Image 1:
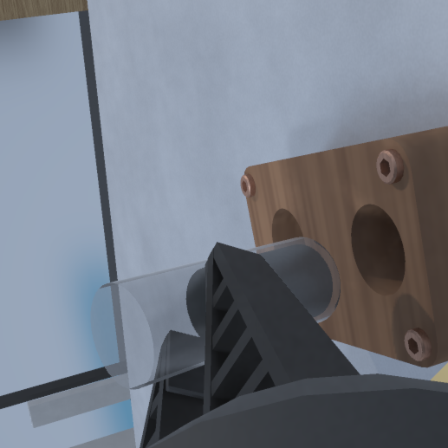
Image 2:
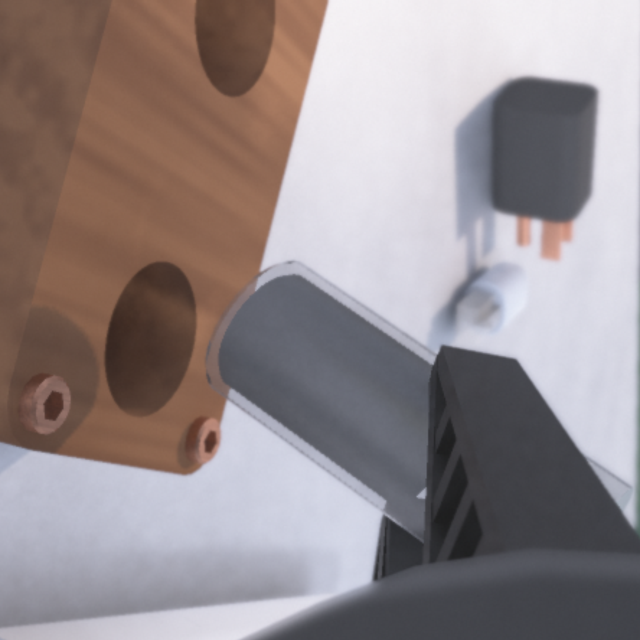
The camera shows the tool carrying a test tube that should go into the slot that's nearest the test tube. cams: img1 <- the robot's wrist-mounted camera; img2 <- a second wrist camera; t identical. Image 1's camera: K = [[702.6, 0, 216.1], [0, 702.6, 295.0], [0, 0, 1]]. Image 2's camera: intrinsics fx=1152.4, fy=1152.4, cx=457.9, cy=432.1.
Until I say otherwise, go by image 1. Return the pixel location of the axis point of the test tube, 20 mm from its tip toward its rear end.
[242, 299]
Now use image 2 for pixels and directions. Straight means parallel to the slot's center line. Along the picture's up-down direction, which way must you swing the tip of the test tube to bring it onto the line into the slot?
Downward
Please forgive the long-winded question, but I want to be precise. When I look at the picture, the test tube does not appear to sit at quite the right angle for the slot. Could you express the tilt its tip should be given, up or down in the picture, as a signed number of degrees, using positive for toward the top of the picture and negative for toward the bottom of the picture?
-21.3°
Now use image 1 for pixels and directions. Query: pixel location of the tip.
[308, 279]
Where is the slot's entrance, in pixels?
[376, 250]
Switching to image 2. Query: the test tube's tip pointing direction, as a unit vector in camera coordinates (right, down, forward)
[-0.80, -0.55, 0.24]
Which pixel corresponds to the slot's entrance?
[153, 339]
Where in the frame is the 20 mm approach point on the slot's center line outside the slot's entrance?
[291, 370]
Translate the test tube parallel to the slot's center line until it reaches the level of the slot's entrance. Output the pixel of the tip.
[149, 301]
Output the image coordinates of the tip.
[254, 323]
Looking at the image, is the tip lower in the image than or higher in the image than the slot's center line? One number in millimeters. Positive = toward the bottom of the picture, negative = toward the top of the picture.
-4.7
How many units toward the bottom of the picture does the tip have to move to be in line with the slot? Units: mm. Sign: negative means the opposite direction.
+4.7
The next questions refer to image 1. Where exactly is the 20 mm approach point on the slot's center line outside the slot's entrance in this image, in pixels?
[295, 271]
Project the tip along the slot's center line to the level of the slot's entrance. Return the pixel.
[368, 263]
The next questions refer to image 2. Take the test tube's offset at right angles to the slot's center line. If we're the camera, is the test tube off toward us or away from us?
toward us
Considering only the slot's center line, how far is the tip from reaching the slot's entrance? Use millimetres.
15.1 mm
